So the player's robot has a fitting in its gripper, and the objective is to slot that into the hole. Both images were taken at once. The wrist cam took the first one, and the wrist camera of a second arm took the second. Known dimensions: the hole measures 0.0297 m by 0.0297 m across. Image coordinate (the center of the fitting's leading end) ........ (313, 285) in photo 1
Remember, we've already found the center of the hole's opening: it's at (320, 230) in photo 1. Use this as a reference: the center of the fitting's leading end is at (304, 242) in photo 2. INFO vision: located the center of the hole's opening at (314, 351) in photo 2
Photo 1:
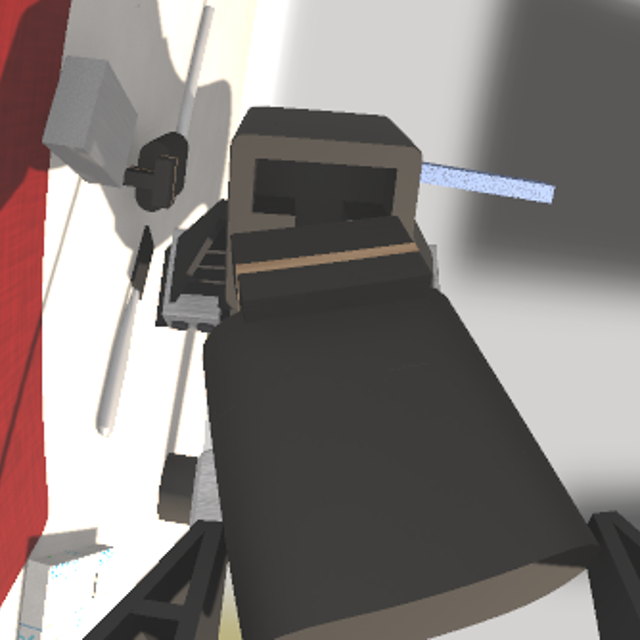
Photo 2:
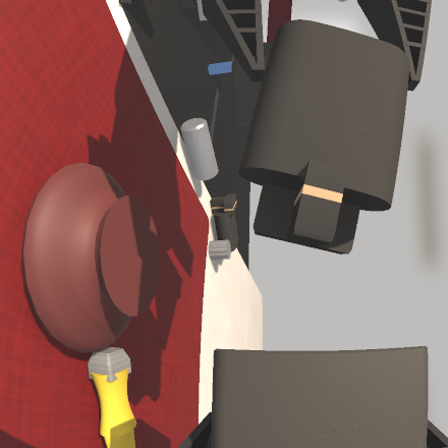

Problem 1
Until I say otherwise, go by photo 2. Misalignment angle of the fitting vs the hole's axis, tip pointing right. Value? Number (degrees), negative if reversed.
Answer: -13.5
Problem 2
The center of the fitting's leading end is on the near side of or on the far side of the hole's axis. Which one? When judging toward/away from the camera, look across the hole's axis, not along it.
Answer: Near side
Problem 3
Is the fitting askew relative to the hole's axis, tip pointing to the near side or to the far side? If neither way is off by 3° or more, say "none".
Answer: Far side
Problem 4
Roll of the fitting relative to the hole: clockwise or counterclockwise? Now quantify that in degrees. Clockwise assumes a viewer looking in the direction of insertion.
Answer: Counterclockwise, 5.6°
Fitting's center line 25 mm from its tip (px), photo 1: (352, 397)
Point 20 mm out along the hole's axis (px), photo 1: (325, 267)
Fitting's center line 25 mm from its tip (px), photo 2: (324, 149)
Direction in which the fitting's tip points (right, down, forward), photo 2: [-0.22, 0.97, -0.07]
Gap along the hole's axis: 27 mm
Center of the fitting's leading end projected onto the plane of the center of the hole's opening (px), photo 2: (304, 351)
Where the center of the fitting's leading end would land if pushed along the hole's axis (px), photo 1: (308, 233)
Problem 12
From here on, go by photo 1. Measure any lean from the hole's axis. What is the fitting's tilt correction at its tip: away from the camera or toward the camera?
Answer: The tip needs 17.1° away from the camera.
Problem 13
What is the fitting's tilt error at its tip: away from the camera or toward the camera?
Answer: The tip is off by 17.1° toward the camera.
